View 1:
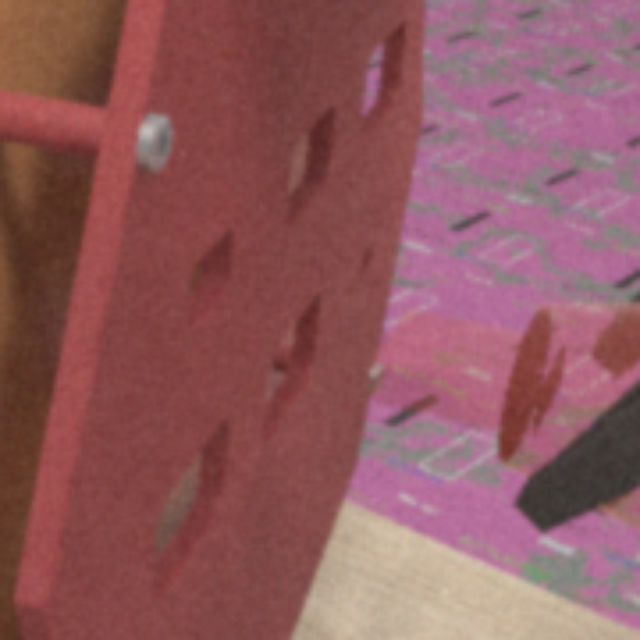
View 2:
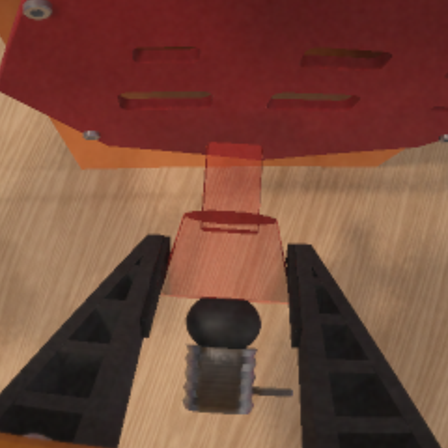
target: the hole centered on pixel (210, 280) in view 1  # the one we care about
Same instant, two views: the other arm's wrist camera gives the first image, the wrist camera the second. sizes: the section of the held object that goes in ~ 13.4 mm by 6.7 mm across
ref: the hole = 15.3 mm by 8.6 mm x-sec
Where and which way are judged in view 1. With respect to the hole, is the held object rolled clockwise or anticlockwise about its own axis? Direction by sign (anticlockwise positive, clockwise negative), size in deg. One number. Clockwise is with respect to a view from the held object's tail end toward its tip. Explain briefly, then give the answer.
Across its tip, its midline runs from (388, 375) to (390, 332)
Matched to the hole, that would run from (387, 377) to (391, 330)
So it's rolled about 7° anticlockwise
Answer: 7
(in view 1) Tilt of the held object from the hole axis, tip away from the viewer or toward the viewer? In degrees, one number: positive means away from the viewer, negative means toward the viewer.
6
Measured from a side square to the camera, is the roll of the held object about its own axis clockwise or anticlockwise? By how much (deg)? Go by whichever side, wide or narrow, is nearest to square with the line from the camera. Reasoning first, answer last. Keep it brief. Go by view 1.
Across its tip, its midline runs from (388, 375) to (390, 332)
Square to the camera, that would run from (383, 379) to (395, 328)
So it's rolled about 34° anticlockwise
Answer: 34° anticlockwise
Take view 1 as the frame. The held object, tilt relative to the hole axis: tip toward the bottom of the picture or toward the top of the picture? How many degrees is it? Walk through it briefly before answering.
Tip at (389, 353)
20 mm back along its center line: (546, 388)
If it were straight, that would be at (549, 384)
The difference has a component of 4.1 px toward the bottom of the picture
At about 8.35 px/mm, that's 4.1 / 8.35 = 0.5 mm
Its tail end leans asin(0.5 / 20) = 1° that way, so its tip points toward the top of the picture
Answer: 1° up
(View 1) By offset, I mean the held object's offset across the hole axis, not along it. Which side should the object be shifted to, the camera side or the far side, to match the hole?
The camera side, 20.5 mm.
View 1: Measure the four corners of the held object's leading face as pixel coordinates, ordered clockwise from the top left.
(408, 307), (405, 350), (370, 402), (372, 358)
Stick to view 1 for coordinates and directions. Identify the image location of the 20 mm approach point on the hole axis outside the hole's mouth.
(380, 313)
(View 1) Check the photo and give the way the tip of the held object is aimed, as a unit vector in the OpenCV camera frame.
[-0.89, -0.15, 0.44]
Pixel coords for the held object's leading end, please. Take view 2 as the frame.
(235, 147)
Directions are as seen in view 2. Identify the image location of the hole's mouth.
(166, 55)
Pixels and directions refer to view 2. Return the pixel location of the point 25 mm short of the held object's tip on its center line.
(228, 250)
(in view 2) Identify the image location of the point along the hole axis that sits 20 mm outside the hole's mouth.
(166, 139)
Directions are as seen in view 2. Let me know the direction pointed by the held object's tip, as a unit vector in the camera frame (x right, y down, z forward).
[0.07, -0.99, 0.13]
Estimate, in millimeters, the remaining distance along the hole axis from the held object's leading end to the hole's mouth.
18.5 mm
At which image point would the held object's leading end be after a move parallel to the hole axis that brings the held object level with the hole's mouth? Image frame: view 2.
(232, 76)
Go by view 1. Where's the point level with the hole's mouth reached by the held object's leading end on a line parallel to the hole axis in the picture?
(246, 325)
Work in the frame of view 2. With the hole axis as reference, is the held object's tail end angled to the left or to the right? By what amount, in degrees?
6° left
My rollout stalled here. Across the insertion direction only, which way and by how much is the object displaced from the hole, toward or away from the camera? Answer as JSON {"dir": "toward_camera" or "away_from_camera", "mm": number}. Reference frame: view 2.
{"dir": "away_from_camera", "mm": 14.0}
